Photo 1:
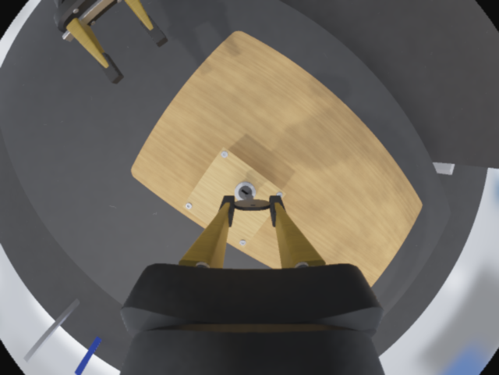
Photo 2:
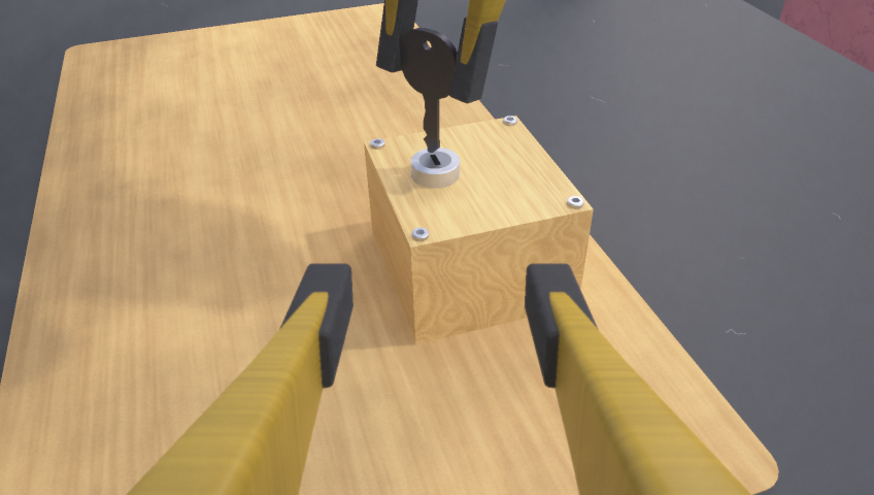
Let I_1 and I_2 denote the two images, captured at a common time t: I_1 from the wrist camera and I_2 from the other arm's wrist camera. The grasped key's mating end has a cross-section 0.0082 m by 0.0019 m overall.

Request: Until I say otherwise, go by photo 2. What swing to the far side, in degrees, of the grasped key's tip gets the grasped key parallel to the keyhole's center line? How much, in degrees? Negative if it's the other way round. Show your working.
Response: Tip at [431, 151]
50 mm back along its center line: [429, 42]
If it were straight, that would be at [428, 42]
The difference has a component of 0.6 px to the near side
At about 1.04 px/mm, that's 0.6 / 1.04 = 0.6 mm
Its rear end leans asin(0.6 / 50) = 1° that way, so its tip points to the far side
Answer: -1
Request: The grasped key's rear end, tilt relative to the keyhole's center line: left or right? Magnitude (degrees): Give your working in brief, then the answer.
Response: Tip at [431, 151]
50 mm back along its center line: [429, 42]
If it were straight, that would be at [428, 42]
The difference has a component of 1.0 px right
At about 2.55 px/mm, that's 1.0 / 2.55 = 0.4 mm
Its rear end leans asin(0.4 / 50) = 0° that way
Answer: 0 deg
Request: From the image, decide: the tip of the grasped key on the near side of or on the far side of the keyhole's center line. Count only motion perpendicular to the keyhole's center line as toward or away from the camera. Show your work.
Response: Tip at [431, 151], keyhole at [435, 159]
Gap along the axis ≈ 1.6 mm
Pushed straight in, it lands at [431, 154]
Its miss has a component of 5.3 px to the far side
Scale that way ≈ 1.23 px/mm
Offset = 5.3 / 1.23 = 4.3 mm
Answer: far side
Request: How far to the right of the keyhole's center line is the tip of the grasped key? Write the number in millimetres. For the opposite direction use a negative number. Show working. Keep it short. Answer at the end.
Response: Tip at [431, 151], keyhole at [435, 159]
Gap along the axis ≈ 1.6 mm
Pushed straight in, it lands at [431, 154]
Its miss has a component of 4.1 px left
Scale that way ≈ 2.29 px/mm
Offset = 4.1 / 2.29 = 1.8 mm
Answer: -1.8
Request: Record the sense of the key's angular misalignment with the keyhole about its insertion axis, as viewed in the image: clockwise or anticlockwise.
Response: anticlockwise
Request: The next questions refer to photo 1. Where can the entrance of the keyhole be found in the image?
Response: [245, 192]
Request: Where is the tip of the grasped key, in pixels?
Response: [249, 195]
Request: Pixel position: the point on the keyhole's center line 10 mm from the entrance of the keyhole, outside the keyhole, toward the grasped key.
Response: [245, 194]
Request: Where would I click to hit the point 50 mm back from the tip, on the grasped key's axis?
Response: [252, 207]
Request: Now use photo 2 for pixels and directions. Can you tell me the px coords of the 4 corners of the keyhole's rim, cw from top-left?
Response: [429, 155], [435, 154], [441, 164], [435, 165]
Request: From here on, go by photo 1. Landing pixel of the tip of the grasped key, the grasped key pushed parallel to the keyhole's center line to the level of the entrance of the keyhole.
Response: [249, 194]
